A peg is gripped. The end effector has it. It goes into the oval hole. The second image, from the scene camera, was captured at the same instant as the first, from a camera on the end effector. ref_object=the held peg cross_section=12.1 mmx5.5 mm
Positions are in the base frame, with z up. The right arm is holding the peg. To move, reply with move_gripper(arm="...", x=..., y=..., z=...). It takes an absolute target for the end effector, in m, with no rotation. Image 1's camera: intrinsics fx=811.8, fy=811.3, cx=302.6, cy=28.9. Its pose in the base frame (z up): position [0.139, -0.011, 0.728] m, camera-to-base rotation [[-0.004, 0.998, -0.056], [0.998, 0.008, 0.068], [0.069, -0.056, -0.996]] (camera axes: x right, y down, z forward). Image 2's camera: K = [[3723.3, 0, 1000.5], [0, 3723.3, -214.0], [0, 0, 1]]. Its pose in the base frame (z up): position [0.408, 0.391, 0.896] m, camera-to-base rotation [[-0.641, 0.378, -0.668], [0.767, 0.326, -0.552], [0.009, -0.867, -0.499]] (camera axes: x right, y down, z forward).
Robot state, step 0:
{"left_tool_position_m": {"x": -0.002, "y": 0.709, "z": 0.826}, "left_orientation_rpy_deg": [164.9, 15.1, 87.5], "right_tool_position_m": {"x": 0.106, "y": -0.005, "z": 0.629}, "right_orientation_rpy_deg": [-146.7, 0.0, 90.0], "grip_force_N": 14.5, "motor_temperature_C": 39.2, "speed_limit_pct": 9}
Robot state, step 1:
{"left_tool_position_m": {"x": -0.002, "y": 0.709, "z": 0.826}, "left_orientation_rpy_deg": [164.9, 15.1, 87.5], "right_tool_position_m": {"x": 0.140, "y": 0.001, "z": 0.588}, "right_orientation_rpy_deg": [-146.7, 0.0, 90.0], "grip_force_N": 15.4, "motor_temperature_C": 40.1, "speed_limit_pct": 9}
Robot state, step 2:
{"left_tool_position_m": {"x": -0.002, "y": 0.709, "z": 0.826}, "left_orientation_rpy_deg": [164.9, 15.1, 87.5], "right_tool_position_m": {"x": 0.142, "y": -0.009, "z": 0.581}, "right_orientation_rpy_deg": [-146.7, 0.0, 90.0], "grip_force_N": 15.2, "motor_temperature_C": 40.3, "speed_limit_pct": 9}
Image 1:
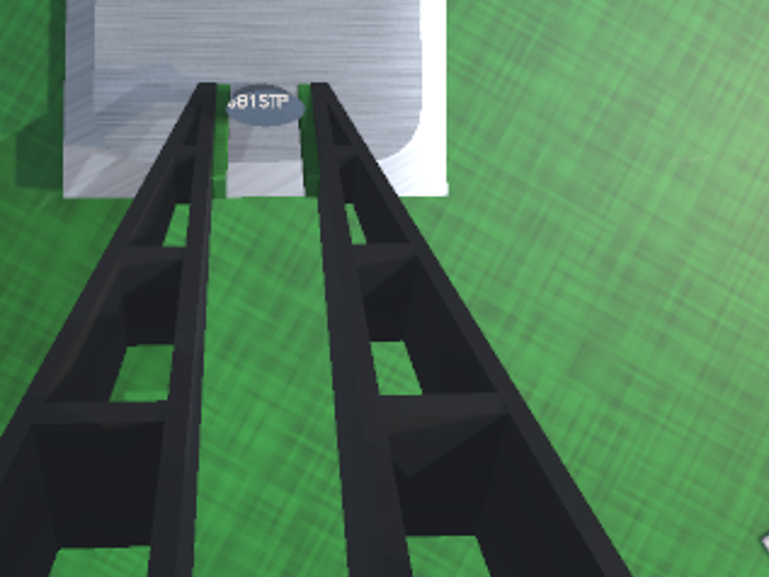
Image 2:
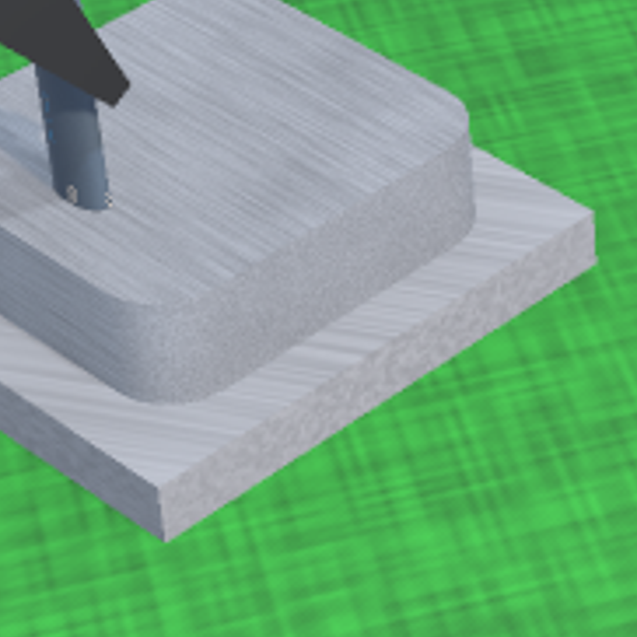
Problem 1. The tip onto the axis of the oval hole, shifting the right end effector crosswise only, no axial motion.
move_gripper(arm="right", x=0.142, y=-0.009, z=0.581)
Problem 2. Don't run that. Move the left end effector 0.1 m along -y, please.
move_gripper(arm="left", x=-0.002, y=0.609, z=0.826)
